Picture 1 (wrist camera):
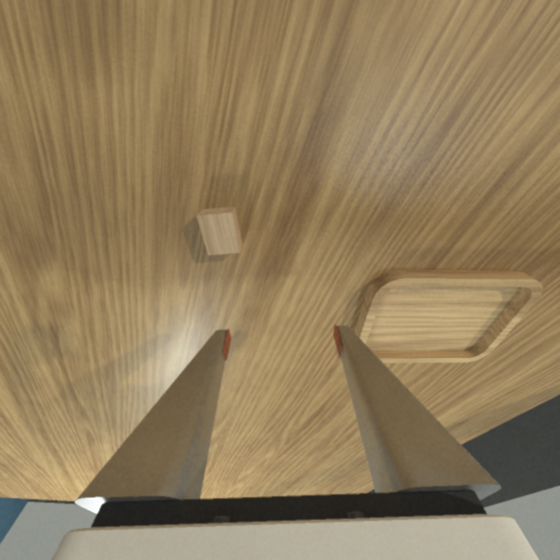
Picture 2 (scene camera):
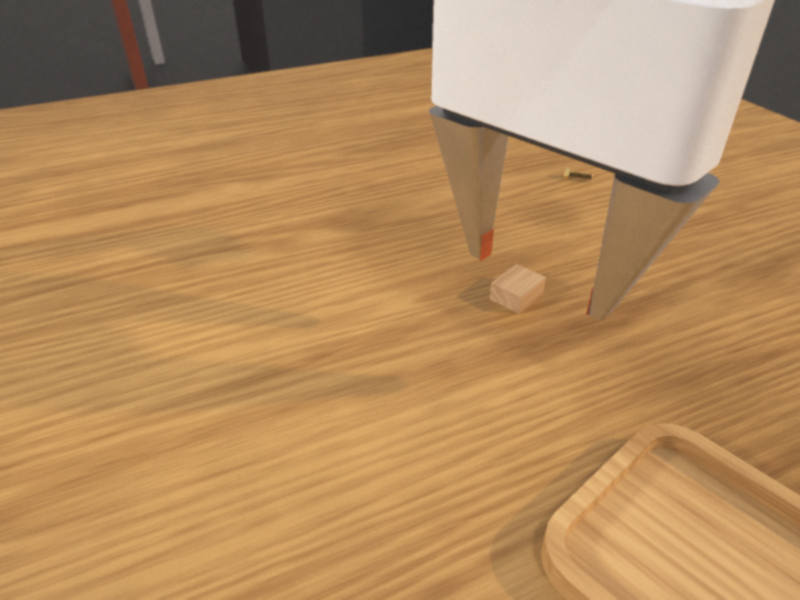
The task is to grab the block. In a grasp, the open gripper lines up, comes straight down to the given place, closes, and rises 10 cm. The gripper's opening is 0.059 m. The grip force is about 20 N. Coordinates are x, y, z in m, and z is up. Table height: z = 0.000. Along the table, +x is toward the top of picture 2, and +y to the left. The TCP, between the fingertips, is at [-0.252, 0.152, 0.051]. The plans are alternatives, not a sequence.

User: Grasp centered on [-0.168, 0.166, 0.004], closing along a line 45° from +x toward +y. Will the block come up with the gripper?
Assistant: No

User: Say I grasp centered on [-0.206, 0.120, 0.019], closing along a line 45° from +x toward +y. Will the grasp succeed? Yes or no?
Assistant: No

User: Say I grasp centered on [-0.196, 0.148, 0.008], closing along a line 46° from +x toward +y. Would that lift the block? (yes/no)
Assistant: yes

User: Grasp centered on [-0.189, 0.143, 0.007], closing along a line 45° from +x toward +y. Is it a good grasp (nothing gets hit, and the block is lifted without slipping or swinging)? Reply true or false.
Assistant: true

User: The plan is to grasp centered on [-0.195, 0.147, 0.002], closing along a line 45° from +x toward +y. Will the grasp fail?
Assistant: No

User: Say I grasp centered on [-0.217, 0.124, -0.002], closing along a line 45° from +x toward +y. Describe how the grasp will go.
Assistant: A finger hits the block on the way in.

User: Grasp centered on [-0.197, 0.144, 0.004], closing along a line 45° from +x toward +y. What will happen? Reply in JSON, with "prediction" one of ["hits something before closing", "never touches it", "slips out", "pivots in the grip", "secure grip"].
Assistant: {"prediction": "secure grip"}

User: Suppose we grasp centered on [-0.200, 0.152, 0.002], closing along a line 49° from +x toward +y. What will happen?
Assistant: It's held firmly, and lifts cleanly.

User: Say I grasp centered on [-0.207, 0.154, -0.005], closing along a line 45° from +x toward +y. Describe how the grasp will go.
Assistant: A finger hits the table on the way in.

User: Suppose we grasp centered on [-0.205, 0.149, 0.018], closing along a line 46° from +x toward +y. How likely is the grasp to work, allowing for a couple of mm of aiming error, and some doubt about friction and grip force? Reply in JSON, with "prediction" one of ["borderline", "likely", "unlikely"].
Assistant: {"prediction": "unlikely"}

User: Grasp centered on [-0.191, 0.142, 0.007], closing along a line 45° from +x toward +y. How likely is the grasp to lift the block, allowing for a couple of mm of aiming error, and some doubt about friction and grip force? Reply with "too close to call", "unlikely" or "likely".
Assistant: likely
